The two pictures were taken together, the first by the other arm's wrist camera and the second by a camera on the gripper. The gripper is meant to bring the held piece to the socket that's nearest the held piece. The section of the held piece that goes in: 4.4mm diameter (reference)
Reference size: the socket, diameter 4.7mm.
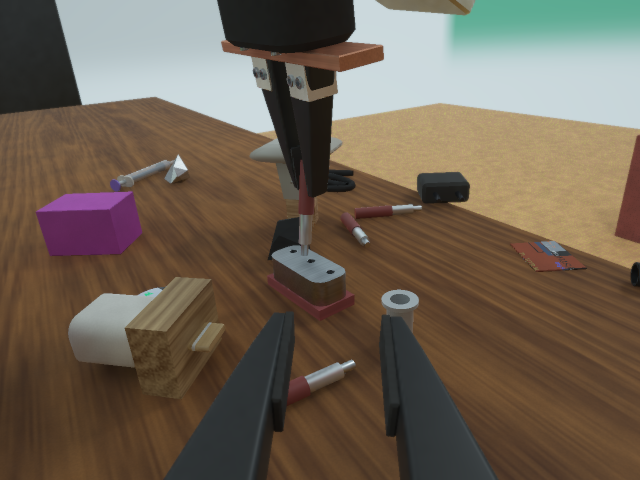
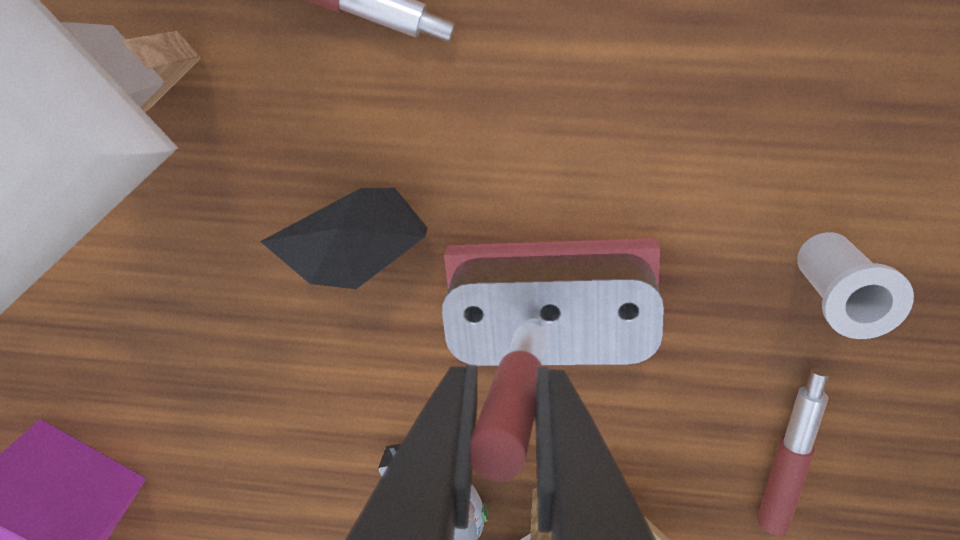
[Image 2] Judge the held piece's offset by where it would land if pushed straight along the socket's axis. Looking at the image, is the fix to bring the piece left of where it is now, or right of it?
The fix is to bring it right.

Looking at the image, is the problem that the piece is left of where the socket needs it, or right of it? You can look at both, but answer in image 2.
It's left of it.

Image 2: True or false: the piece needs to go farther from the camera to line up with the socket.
False

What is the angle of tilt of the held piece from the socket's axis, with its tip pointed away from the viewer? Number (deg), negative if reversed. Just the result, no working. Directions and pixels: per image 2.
+10

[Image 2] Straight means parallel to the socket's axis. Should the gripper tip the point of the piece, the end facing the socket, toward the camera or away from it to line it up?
Toward the camera

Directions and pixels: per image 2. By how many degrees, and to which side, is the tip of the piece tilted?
4° to the right

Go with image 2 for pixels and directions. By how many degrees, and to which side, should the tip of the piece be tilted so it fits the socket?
4° to the left

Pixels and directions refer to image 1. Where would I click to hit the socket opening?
(310, 260)

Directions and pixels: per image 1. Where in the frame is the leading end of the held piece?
(304, 255)

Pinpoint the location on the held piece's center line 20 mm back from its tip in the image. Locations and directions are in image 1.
(305, 221)

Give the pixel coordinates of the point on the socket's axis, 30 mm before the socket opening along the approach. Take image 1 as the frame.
(307, 213)

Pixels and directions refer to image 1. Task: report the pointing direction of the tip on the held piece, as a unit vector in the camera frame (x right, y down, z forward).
[-0.05, 0.96, 0.27]

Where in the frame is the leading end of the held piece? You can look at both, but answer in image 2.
(533, 326)

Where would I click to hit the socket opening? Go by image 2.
(550, 313)

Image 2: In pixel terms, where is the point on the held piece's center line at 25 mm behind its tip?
(520, 371)

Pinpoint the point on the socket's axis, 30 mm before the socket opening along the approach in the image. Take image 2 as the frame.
(548, 389)

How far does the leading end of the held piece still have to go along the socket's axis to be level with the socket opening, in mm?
3 mm

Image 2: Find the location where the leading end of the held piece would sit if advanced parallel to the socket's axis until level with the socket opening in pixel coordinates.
(534, 320)

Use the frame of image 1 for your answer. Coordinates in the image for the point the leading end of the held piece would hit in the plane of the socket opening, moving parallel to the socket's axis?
(304, 259)

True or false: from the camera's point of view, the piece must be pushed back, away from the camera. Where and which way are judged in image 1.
False

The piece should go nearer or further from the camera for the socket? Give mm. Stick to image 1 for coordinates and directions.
Nearer, 2 mm.
